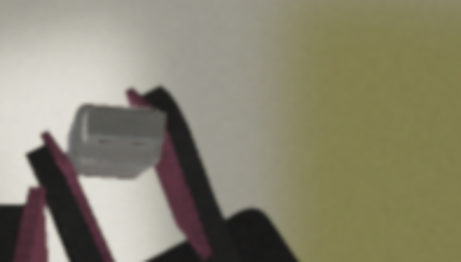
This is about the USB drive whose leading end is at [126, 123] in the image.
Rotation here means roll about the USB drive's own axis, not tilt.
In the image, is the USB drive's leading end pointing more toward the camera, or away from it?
Toward
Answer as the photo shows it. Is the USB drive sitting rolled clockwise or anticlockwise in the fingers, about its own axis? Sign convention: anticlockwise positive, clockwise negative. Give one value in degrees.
-31
